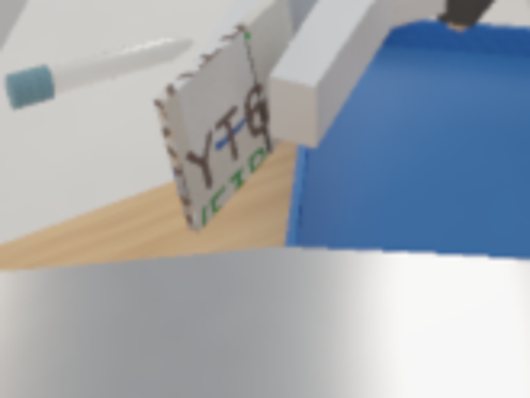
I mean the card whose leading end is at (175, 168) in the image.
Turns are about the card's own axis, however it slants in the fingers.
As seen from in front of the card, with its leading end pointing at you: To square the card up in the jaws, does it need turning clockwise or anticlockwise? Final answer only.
Clockwise
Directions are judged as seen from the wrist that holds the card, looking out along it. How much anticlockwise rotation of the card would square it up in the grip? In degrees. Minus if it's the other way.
9
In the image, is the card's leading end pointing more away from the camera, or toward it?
Toward
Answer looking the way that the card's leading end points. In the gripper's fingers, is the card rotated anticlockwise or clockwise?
Clockwise
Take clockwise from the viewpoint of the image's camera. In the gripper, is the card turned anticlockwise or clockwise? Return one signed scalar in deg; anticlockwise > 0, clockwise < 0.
9
